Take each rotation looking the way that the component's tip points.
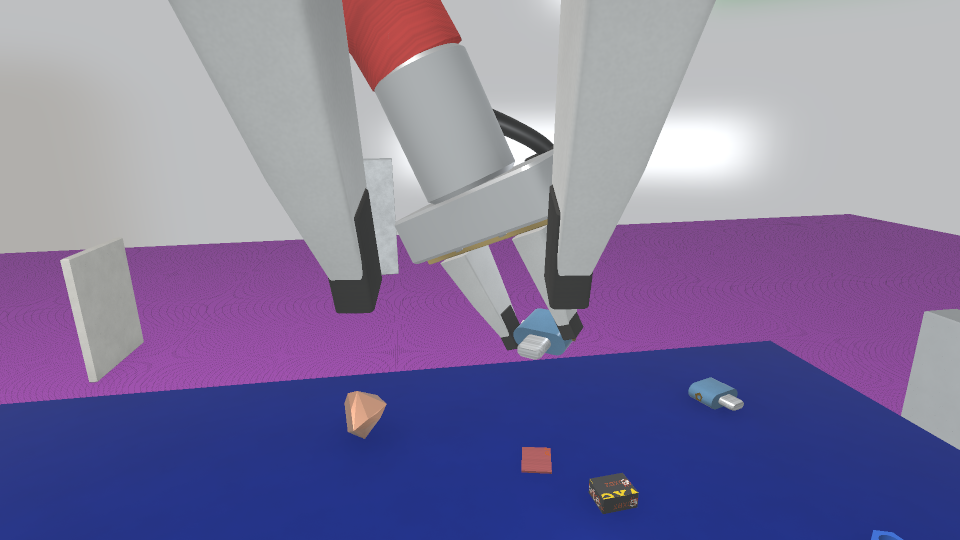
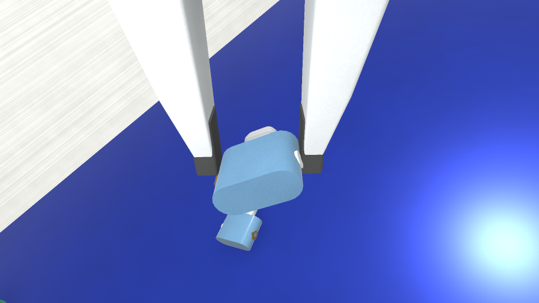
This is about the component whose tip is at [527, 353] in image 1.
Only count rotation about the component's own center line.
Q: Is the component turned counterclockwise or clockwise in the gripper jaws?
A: counterclockwise

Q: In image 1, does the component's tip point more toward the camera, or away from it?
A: toward

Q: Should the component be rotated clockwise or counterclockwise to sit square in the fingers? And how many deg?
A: clockwise, 22°
